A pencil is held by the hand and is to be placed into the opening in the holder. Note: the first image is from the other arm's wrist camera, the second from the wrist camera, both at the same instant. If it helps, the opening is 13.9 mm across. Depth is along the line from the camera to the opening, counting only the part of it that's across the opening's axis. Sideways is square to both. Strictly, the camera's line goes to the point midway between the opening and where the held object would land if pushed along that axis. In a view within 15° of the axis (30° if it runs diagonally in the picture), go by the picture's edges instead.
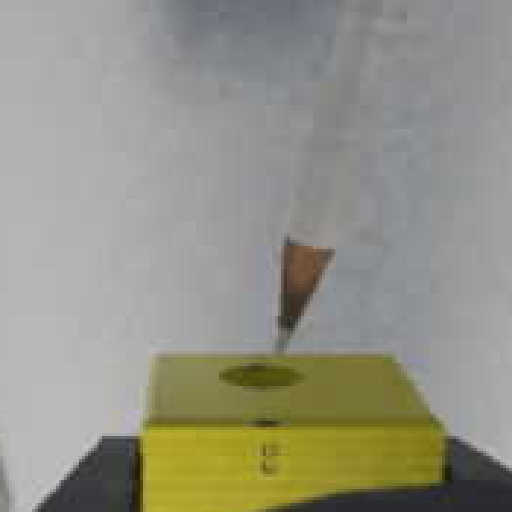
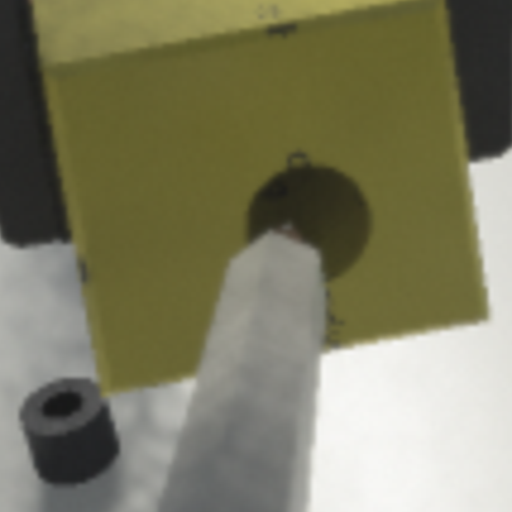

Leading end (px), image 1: (279, 354)
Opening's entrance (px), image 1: (261, 376)
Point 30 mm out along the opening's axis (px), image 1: (265, 190)
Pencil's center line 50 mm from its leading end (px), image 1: (367, 28)
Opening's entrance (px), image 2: (308, 225)
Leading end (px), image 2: (288, 227)
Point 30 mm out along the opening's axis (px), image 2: (370, 349)
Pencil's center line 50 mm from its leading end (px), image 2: (257, 394)
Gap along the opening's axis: 4.3 mm
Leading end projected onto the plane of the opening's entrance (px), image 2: (281, 212)
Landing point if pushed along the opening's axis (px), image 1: (278, 379)
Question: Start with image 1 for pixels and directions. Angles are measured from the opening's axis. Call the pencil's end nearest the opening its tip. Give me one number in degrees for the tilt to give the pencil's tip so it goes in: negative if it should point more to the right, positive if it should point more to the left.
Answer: -12°
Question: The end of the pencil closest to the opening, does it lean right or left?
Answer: It leans left.
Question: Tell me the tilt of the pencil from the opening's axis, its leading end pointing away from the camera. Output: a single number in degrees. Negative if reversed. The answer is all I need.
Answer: +8
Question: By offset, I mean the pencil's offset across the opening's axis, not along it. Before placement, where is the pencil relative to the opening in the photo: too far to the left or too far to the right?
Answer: It's too far to the right.
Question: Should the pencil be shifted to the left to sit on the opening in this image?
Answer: Yes
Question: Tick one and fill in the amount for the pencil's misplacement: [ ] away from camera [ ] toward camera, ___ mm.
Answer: Toward camera, 1.8 mm
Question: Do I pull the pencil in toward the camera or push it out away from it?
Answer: Push it out away from the camera, 1.8 mm.
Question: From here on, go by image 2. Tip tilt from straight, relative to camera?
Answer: 12° away from the camera.
